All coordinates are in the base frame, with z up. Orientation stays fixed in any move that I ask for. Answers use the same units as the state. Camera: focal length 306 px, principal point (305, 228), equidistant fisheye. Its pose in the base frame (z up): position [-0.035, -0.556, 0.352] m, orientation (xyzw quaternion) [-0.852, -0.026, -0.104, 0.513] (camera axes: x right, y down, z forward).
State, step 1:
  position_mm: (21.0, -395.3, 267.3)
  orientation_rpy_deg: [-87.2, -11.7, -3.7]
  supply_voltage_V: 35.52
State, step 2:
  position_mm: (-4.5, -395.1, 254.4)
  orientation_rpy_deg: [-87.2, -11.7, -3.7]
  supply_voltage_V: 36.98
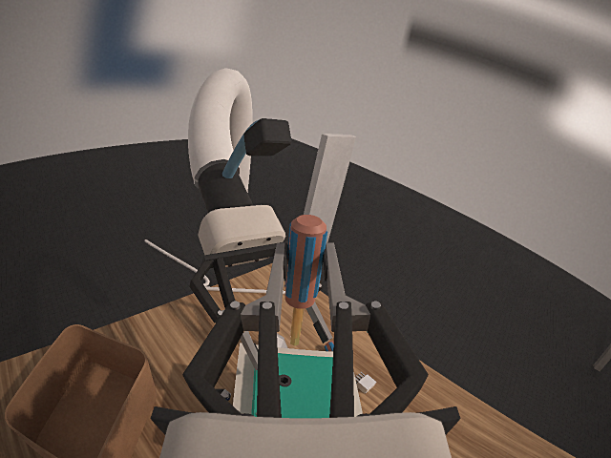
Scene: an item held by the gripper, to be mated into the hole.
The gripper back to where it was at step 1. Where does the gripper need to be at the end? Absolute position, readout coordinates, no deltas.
(21.0, -395.3, 267.3)

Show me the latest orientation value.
[-87.2, -11.7, -3.7]

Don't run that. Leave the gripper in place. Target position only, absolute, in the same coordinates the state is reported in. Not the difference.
(-4.5, -395.1, 254.4)
